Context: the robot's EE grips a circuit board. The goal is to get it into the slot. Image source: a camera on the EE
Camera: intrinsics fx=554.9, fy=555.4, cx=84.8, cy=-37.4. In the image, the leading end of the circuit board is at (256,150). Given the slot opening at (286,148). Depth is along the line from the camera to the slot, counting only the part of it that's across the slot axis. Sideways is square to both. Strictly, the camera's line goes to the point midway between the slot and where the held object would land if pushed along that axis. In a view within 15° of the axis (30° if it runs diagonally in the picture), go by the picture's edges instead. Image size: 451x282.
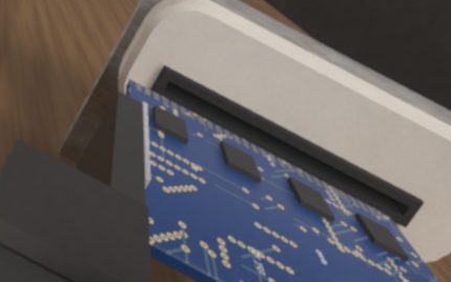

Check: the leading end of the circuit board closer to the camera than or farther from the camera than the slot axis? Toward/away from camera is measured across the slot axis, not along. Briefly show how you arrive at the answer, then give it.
Leading end at (256,150), slot at (286,148)
Gap along the axis ≈ 10.1 mm
Pushed straight in, it lands at (247,127)
Its miss has a component of 34.2 px closer to the camera
Scale that way ≈ 4.28 px/mm
Offset = 34.2 / 4.28 = 8.0 mm
Answer: Closer

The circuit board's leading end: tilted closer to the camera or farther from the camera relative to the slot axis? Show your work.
Leading end at (256,150)
30 mm back along its center line: (298,243)
If it were straight, that would be at (298,250)
The difference has a component of 6.6 px closer to the camera
At about 6.16 px/mm, that's 6.6 / 6.16 = 1.1 mm
Its back end leans asin(1.1 / 30) = 2° that way, so its leading end points farther from the camera
Answer: Farther

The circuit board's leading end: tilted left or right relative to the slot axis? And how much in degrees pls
1° left

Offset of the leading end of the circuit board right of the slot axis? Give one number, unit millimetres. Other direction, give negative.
-5.7

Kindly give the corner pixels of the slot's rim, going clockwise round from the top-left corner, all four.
(168,81), (409,206), (403,216), (163,90)

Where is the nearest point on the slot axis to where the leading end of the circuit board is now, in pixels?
(299,173)
